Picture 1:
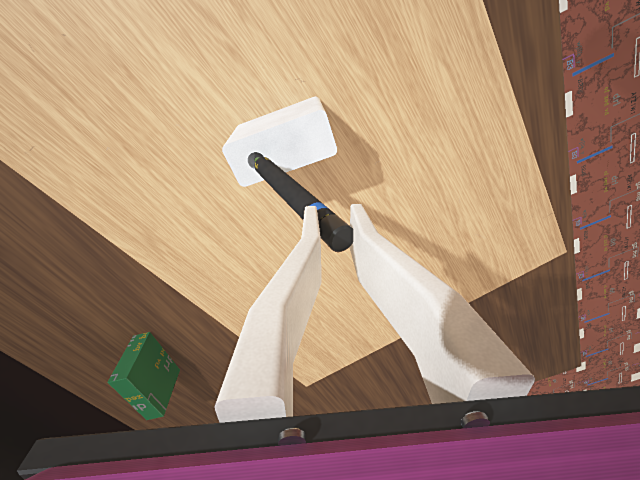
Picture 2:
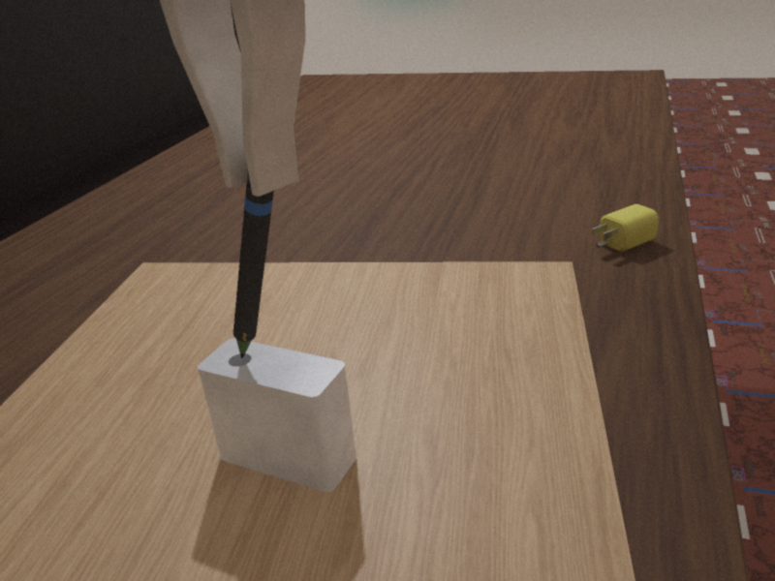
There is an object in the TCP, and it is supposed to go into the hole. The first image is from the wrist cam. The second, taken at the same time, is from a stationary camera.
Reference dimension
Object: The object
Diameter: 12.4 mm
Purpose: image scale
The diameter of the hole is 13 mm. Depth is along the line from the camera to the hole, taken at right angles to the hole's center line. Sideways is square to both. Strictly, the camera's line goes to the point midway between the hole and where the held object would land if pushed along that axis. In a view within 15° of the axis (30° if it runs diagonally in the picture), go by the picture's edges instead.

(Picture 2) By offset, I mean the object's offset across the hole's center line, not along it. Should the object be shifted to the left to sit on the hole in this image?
Yes
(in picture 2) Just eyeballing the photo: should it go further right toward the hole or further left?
It should go further left.
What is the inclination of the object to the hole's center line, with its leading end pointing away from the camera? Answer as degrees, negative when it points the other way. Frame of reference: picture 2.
19
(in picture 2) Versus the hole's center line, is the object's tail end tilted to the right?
yes
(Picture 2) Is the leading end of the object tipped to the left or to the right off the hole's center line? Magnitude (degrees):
11 degrees left
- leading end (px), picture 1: (255, 158)
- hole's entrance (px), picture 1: (256, 160)
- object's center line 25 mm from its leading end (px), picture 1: (265, 167)
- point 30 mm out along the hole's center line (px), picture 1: (251, 175)
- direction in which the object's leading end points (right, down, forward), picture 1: [-0.44, -0.46, 0.77]
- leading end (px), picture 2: (242, 357)
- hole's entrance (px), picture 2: (239, 359)
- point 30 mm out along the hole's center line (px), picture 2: (229, 313)
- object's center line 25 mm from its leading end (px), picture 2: (245, 327)
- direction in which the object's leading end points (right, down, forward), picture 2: [-0.21, 0.72, 0.67]
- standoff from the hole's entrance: 0.4 mm
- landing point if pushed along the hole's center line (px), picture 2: (242, 358)
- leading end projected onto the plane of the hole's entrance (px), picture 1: (255, 158)
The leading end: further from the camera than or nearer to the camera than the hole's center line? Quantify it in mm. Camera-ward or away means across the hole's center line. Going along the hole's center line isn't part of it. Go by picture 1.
1.5 mm nearer
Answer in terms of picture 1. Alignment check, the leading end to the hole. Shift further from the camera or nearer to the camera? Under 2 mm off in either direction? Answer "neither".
neither
